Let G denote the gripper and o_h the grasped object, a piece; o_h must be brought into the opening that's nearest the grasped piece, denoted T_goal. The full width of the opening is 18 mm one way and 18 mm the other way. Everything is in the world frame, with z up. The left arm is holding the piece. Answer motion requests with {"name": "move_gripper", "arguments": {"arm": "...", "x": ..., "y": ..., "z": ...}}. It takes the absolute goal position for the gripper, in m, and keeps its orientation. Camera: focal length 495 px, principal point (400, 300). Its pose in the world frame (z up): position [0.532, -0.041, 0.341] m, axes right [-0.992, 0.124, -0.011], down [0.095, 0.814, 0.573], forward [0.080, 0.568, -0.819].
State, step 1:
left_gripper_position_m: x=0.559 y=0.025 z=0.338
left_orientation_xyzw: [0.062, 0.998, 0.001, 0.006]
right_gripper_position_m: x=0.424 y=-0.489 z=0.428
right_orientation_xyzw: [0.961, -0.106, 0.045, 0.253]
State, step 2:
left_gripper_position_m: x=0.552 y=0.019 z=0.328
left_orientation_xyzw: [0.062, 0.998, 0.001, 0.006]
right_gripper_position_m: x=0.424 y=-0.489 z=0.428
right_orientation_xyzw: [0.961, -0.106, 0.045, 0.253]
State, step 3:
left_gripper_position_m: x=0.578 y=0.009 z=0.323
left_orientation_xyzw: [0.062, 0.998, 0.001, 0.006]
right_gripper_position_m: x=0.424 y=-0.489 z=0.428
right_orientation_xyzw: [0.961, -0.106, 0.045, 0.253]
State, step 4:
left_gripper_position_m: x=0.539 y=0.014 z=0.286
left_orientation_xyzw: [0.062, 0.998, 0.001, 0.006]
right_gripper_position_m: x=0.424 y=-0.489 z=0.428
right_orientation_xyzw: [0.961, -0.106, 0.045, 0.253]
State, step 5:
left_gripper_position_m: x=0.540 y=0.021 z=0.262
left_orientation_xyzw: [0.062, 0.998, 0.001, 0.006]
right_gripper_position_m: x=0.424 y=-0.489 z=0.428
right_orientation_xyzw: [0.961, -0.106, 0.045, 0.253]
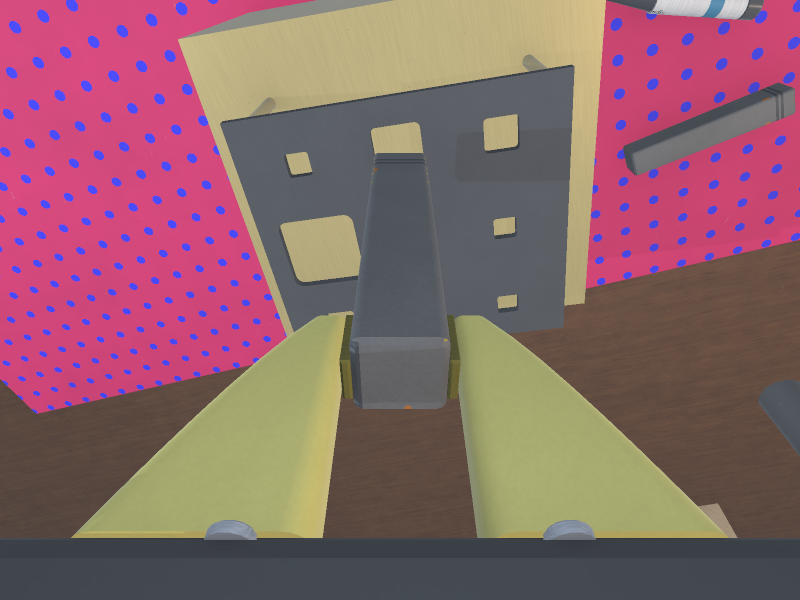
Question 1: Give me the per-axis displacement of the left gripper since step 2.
x=-0.012 y=0.002 z=-0.066
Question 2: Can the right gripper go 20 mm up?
{"name": "move_gripper", "arguments": {"arm": "right", "x": 0.424, "y": -0.489, "z": 0.448}}
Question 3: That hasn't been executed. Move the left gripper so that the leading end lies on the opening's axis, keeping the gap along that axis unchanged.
{"name": "move_gripper", "arguments": {"arm": "left", "x": 0.540, "y": 0.017, "z": 0.262}}
